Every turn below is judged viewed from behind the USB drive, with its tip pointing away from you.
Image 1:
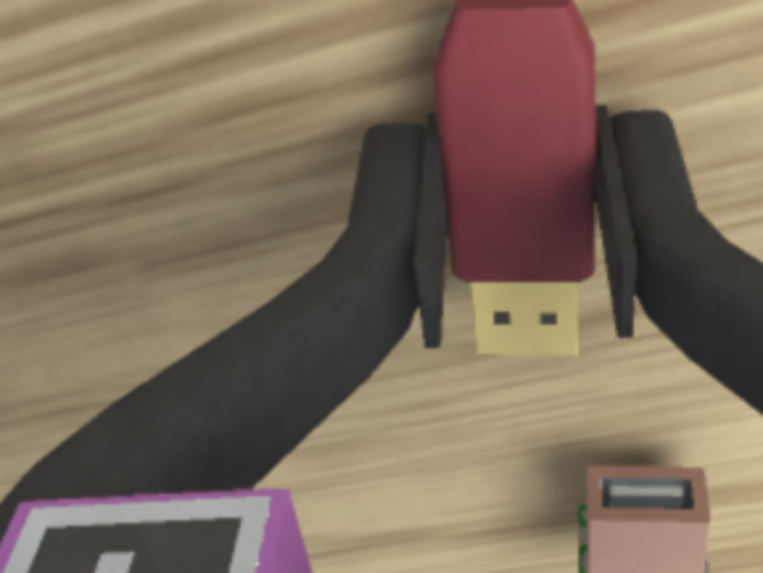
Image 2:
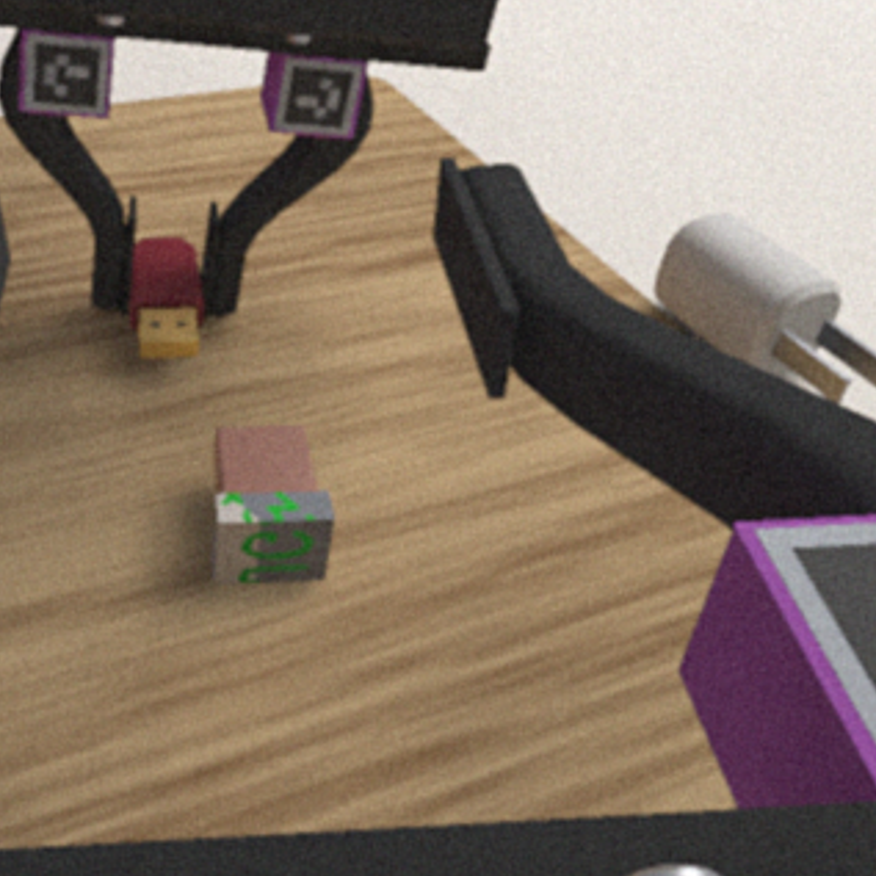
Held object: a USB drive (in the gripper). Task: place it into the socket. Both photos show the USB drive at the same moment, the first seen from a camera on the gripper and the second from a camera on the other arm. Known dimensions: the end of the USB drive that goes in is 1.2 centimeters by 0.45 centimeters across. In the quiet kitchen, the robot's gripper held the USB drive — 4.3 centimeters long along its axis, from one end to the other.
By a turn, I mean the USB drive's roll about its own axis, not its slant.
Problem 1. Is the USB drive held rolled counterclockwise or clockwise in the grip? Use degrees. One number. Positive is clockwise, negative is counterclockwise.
+5.0
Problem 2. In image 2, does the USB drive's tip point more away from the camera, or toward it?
toward
